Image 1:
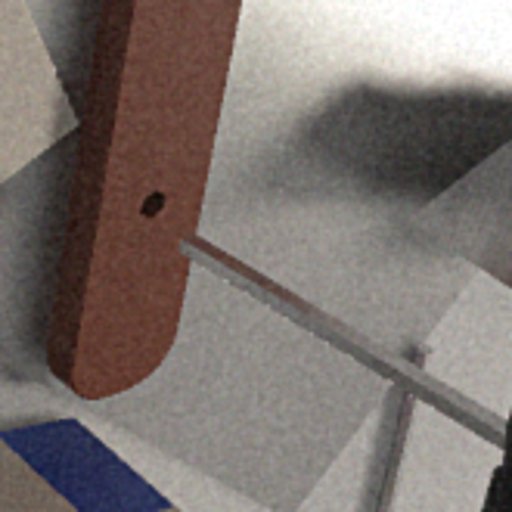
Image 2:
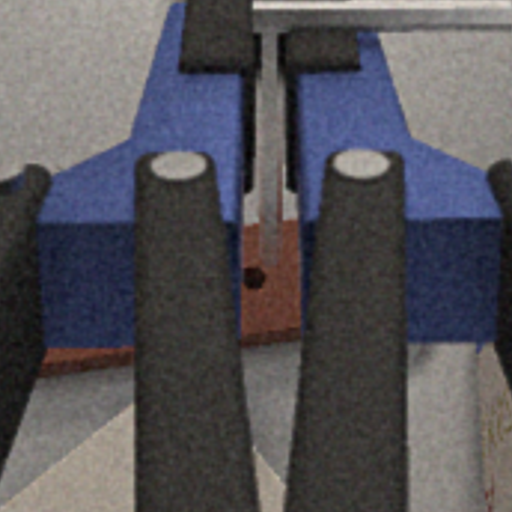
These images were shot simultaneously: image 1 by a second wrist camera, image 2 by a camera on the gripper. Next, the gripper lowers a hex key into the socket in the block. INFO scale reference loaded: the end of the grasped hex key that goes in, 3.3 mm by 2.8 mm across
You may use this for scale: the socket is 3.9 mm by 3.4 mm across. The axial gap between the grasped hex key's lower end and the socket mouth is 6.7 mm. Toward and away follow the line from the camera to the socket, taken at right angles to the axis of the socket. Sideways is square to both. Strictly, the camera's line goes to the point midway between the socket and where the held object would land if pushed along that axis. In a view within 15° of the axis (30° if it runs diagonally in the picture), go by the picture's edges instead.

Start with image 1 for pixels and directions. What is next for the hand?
Swing the hex key's tail end 4.1° toward the bottom of the picture and 5.0° away from the viewer, pivoting on its tip. Roll it 9.7° anticlockwise, as seen from its tail end. Shift the hex key 1.2 mm toward the top of the picture and 1.6 mm toward the viewer. Then push it straight in.
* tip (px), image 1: (187, 243)
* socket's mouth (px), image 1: (153, 205)
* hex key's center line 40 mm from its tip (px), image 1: (424, 386)
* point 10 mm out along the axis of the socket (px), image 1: (205, 244)
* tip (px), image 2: (270, 257)
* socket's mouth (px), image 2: (253, 278)
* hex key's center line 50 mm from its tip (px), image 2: (269, 107)
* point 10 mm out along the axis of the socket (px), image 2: (260, 252)
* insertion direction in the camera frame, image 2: [-0.12, 0.56, 0.82]
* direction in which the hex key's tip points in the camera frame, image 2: [-0.02, 0.53, 0.85]
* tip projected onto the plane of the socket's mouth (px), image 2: (265, 274)
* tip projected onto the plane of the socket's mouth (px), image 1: (153, 217)
